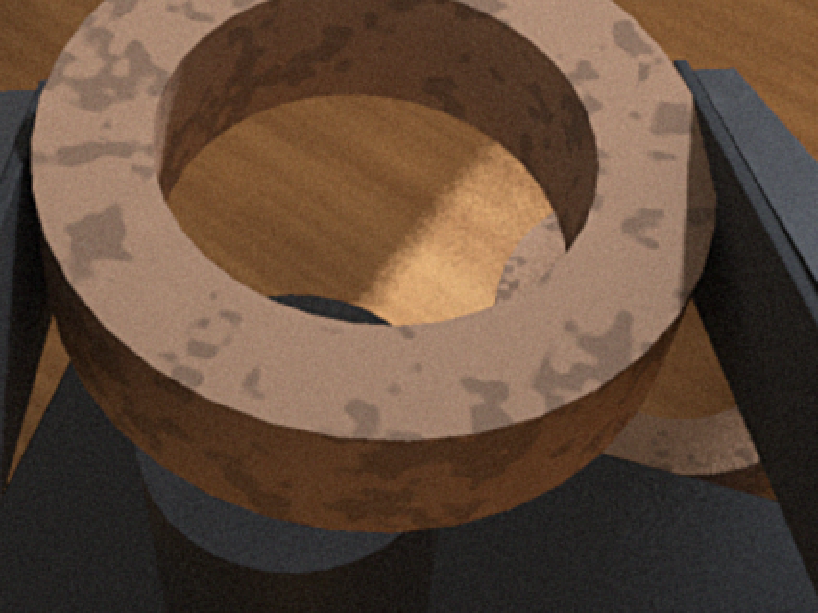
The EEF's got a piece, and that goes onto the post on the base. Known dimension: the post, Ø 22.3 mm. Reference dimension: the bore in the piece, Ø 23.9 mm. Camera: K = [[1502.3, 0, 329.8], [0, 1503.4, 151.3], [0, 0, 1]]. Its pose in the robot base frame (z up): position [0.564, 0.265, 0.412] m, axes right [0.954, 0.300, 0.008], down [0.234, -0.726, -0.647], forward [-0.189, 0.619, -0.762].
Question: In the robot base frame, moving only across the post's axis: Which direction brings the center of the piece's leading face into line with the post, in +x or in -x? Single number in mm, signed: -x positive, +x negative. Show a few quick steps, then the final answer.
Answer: Move right ≈ -4.3 mm, along [0.96, 0.29, 0.00]
Move away from the camera ≈ 1.5 mm, along [-0.29, 0.96, 0.00]
x: -4.3 × 0.96 + 1.5 × -0.29 = -4.6 mm
Final answer: 4.6
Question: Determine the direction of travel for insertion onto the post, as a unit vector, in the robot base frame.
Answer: [0.00, 0.00, -1.00]
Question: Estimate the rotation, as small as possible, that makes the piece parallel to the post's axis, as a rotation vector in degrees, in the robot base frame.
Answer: [1, -3, 0]
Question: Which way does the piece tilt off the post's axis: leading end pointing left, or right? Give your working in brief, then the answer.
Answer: Leading end at (362, 245)
10 mm back along its center line: (376, 133)
If it were straight, that would be at (367, 133)
The difference has a component of 9.5 px right
At about 18.77 px/mm, that's 9.5 / 18.77 = 0.5 mm
Its upper end leans asin(0.5 / 10) = 3° that way, so its leading end points left
Final answer: Left
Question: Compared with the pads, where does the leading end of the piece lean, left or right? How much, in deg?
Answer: Left, 5 degrees
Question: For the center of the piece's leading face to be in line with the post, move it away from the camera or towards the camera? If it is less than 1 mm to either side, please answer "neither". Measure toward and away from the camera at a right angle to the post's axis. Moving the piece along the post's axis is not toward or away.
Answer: Away
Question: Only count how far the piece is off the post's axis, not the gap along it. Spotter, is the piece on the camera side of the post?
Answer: Yes
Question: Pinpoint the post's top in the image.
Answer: (293, 424)
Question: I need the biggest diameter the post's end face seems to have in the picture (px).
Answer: 314 px
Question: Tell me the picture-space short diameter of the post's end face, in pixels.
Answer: 276 px
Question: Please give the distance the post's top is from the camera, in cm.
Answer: 10.8 cm
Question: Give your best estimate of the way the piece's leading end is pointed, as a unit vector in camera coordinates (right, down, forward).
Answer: [-0.06, 0.65, 0.76]
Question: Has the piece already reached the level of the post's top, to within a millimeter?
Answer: No
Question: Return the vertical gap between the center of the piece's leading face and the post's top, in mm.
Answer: 23.0 mm
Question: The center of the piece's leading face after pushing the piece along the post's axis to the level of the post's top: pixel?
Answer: (354, 443)
